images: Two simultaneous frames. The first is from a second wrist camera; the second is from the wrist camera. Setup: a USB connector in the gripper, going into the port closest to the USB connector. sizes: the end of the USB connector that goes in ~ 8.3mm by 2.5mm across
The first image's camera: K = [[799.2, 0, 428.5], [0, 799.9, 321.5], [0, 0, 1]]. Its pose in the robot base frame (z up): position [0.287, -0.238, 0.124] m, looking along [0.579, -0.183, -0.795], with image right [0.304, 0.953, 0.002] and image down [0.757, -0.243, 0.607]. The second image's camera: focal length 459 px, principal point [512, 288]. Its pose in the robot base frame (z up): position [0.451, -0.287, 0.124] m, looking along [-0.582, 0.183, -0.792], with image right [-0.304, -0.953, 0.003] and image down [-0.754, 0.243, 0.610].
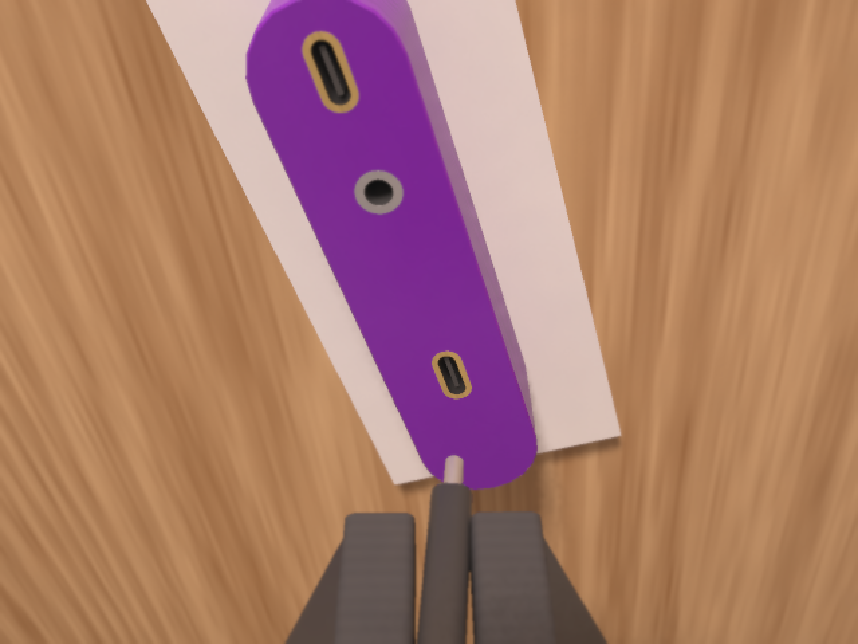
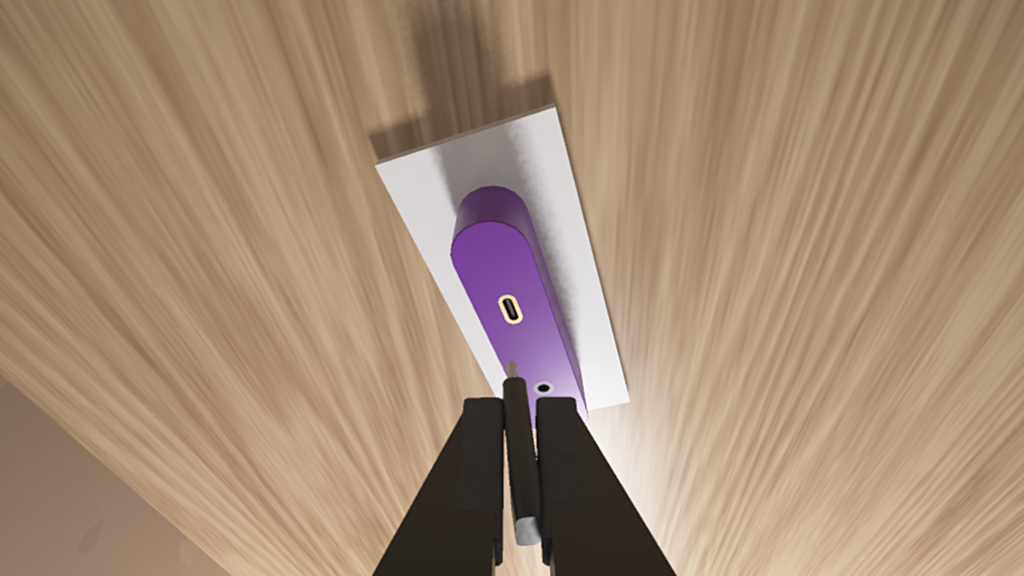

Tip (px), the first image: [454, 474]
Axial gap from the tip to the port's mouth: 22 mm
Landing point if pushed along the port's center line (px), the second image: [511, 312]
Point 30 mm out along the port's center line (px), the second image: [510, 393]
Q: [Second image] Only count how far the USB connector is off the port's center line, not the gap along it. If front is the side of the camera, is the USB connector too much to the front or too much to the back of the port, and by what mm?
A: Too much to the back, 1 mm.
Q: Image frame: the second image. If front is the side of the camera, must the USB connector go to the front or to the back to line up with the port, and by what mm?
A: To the front, 1 mm.
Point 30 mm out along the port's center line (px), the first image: [457, 521]
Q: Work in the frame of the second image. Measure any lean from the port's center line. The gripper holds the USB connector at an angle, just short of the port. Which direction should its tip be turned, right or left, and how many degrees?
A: Right, 5 degrees
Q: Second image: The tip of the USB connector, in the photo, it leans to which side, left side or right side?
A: left
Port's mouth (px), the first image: [451, 375]
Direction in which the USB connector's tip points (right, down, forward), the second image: [-0.08, -0.61, 0.78]
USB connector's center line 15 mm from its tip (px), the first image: [448, 562]
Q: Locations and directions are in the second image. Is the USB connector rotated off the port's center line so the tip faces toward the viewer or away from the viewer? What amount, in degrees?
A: 1° toward
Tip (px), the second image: [511, 371]
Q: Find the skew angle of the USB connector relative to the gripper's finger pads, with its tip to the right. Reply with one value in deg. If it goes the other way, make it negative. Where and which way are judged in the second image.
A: -5
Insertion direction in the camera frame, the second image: [0.00, -0.61, 0.79]
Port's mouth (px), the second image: [510, 309]
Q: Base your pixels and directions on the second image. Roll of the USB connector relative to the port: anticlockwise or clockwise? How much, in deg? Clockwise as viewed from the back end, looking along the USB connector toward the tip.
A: 17° clockwise
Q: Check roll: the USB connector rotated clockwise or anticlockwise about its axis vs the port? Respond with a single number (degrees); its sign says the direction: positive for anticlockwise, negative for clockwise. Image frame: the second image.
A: -17
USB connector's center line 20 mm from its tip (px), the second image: [519, 442]
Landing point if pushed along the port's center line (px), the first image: [450, 371]
